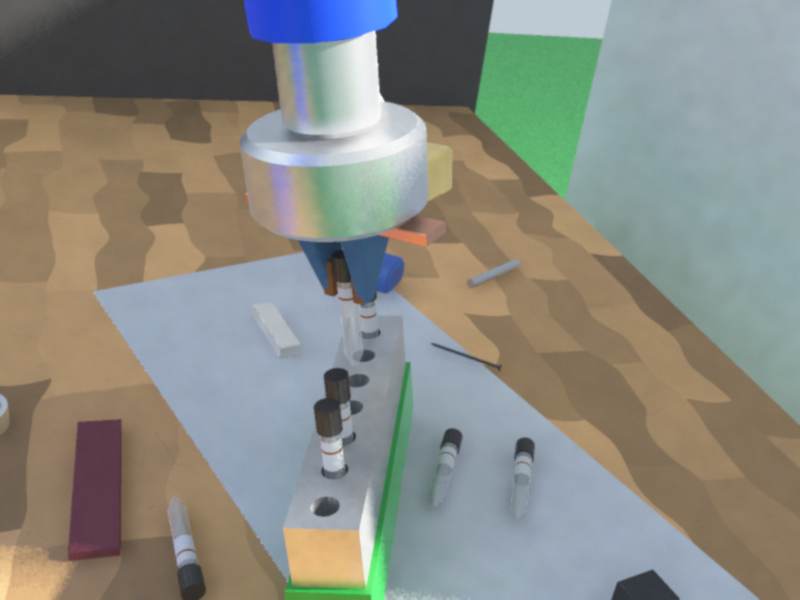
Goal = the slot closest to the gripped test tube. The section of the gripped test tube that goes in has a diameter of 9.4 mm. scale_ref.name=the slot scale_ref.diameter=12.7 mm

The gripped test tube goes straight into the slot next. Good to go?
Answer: Yes. It's lined up and straight, so guide it straight in.
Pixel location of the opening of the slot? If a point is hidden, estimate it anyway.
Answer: (357, 380)
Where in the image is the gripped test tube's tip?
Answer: (355, 366)
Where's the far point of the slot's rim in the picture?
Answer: (356, 373)
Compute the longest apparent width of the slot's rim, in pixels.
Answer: 24
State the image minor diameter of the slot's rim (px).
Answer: 13
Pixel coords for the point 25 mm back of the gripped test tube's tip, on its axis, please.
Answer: (351, 324)
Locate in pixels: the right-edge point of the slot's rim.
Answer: (369, 379)
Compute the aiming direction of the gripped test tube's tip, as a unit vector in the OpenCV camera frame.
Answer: [0.07, 0.88, 0.47]
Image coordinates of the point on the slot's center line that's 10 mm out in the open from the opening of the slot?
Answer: (356, 364)
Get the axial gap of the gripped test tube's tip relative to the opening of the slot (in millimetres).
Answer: 8
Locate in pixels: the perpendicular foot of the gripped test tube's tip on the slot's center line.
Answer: (356, 367)
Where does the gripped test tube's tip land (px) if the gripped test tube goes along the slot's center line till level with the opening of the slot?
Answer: (356, 379)
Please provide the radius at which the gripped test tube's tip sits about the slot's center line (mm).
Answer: 1
